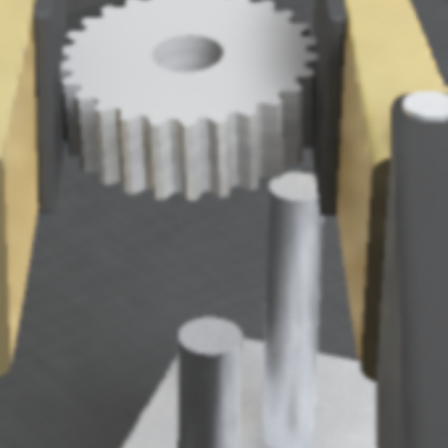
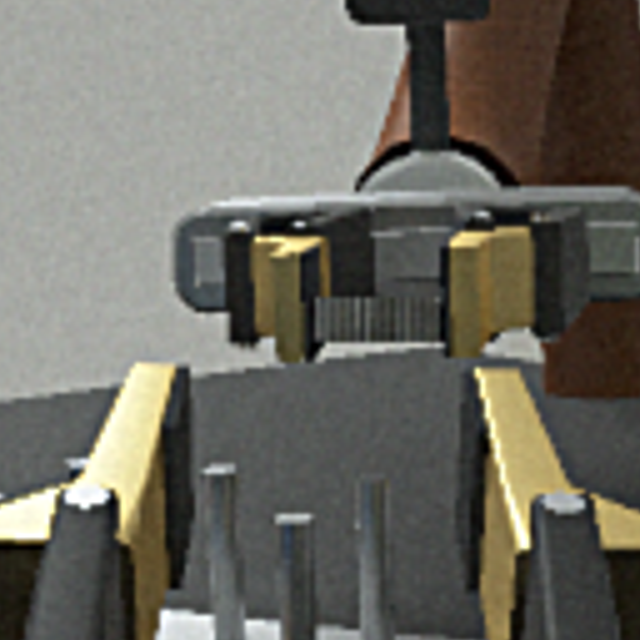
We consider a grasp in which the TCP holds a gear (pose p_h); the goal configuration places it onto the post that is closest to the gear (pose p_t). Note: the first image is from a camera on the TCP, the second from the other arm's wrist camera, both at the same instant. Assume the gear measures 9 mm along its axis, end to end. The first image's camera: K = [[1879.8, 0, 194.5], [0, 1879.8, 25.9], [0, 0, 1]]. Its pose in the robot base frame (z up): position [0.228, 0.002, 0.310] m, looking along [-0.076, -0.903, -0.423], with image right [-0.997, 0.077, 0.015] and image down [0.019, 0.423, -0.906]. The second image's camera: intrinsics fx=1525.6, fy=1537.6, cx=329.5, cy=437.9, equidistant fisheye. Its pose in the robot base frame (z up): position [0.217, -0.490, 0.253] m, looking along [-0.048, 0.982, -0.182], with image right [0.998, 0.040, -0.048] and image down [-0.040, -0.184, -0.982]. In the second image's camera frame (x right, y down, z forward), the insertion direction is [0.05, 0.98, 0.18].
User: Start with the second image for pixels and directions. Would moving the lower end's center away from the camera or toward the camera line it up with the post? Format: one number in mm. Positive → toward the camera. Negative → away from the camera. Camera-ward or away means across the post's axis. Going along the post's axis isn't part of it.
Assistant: +1.4
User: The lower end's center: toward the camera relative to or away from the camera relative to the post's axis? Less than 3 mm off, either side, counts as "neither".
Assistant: neither
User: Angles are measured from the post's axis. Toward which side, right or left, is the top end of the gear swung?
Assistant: right
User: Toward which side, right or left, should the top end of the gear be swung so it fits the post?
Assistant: left
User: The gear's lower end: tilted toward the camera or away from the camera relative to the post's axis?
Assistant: Toward
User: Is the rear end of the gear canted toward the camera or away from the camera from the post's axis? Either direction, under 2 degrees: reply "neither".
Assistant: Away
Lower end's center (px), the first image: (191, 125)
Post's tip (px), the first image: (210, 335)
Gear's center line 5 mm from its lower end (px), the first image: (189, 85)
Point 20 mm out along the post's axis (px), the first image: (213, 184)
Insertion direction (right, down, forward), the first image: [-0.01, 0.91, 0.42]
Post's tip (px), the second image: (371, 477)
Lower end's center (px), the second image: (378, 341)
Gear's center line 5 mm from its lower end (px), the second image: (378, 317)
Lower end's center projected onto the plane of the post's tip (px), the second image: (384, 475)
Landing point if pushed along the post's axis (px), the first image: (187, 343)
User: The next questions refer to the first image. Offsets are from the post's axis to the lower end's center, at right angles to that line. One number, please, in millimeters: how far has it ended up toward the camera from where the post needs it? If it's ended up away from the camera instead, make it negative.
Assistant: +1.6 mm
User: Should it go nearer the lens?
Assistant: No
